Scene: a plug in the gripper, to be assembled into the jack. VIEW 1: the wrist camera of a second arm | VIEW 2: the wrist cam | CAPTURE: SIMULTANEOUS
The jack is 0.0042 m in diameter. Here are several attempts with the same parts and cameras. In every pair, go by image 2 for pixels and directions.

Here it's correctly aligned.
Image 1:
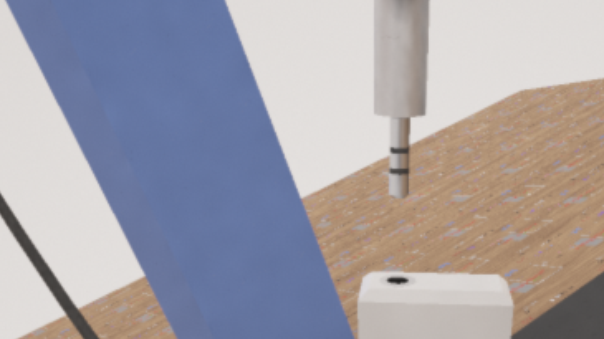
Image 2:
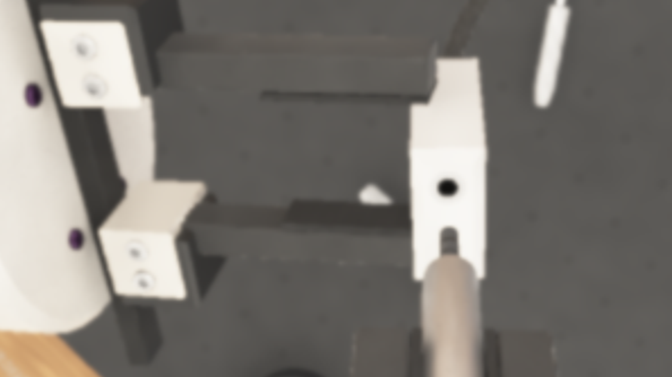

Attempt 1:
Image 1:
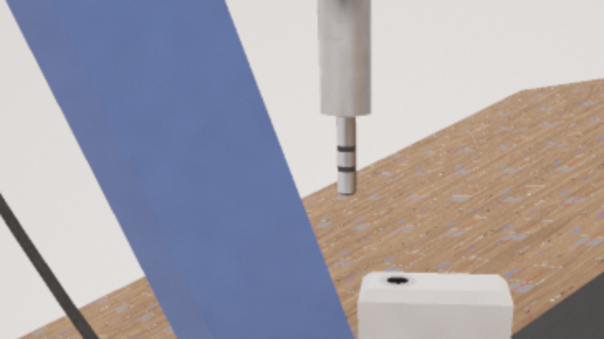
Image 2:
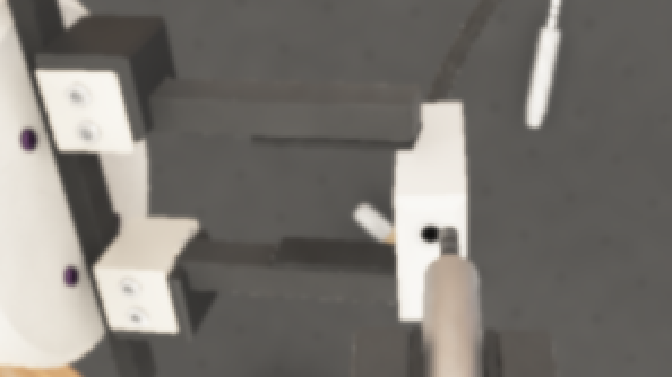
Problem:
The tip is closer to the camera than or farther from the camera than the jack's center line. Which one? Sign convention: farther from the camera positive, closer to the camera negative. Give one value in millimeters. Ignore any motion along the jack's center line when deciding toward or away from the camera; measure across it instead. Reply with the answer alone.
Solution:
-9.5
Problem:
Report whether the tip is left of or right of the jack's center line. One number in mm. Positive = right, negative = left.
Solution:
3.3
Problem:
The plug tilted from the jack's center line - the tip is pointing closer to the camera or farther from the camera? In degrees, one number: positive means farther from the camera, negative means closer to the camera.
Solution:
0
